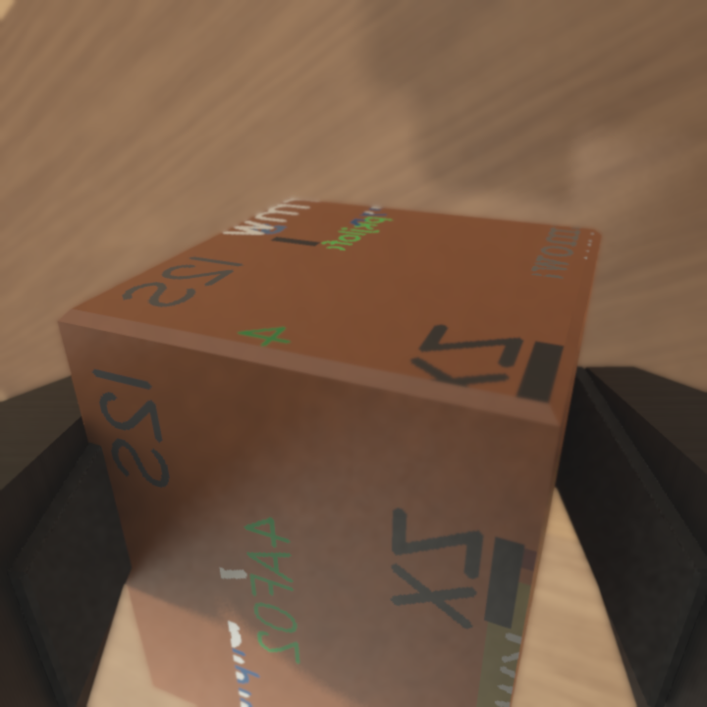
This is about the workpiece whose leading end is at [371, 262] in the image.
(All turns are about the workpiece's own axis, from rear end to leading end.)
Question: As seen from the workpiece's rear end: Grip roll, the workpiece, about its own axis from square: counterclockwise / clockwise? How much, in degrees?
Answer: counterclockwise, 22.6°
